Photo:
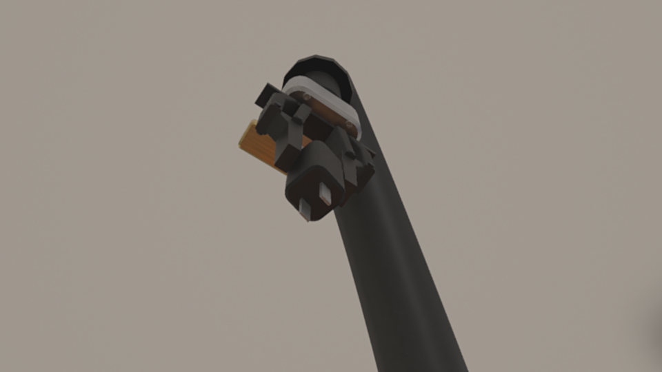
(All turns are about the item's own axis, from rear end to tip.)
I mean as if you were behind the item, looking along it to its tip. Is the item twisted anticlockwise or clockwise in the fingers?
anticlockwise
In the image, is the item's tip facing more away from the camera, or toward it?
toward
